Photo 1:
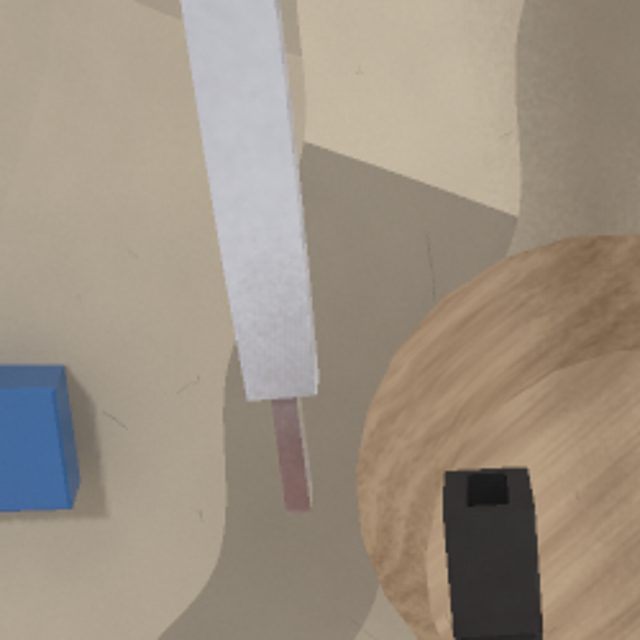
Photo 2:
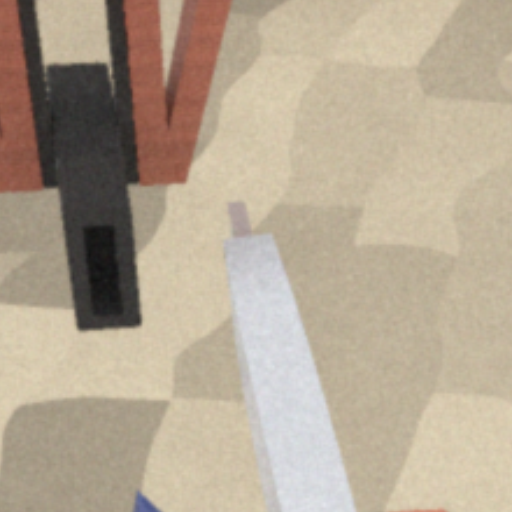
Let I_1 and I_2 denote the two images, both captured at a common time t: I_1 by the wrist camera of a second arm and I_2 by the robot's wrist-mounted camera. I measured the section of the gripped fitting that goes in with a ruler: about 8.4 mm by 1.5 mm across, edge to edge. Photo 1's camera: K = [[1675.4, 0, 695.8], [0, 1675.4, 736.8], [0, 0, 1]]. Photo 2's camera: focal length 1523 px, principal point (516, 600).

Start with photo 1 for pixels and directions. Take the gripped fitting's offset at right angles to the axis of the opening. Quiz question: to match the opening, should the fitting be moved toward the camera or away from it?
Away from it
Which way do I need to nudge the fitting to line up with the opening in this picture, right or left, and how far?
Right, 11.8 mm
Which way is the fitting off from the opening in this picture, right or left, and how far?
Left, 11.8 mm
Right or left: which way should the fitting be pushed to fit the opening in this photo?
It should be pushed to the right.
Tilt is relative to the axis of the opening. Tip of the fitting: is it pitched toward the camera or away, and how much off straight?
Toward, 4°
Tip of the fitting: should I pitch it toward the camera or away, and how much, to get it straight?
Away, 4°
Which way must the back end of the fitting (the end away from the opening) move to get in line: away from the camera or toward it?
Toward it
